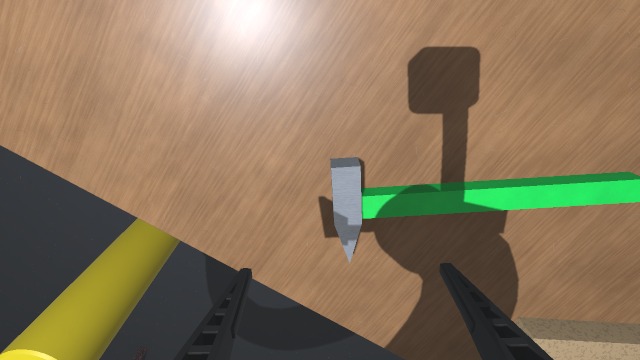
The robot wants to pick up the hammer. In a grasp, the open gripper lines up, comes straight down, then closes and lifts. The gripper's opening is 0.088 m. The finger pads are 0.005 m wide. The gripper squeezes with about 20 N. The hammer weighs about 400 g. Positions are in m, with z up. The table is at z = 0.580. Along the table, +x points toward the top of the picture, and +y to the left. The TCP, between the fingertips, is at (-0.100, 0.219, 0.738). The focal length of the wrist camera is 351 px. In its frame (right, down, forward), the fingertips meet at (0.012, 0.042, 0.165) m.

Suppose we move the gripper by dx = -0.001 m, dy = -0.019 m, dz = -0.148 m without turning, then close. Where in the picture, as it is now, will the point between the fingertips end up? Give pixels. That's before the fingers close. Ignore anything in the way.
(354, 166)

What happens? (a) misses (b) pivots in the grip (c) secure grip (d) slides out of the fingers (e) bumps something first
c

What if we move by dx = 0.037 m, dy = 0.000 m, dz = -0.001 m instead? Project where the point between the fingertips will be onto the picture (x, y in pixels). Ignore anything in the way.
(347, 197)

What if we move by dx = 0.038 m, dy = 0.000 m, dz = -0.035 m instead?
(342, 167)

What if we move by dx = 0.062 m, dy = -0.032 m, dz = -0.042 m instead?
(404, 120)

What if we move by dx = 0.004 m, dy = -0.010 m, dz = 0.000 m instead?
(367, 262)
